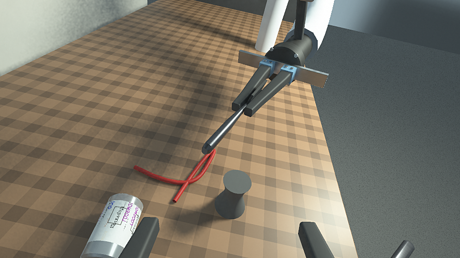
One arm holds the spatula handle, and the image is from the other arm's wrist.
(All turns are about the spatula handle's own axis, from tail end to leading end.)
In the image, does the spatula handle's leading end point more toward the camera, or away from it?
toward
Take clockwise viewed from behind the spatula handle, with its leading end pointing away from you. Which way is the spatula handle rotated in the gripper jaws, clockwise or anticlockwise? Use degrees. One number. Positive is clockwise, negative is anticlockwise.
-19.9
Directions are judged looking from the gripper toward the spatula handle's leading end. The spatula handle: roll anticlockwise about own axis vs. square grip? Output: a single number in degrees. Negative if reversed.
19.9
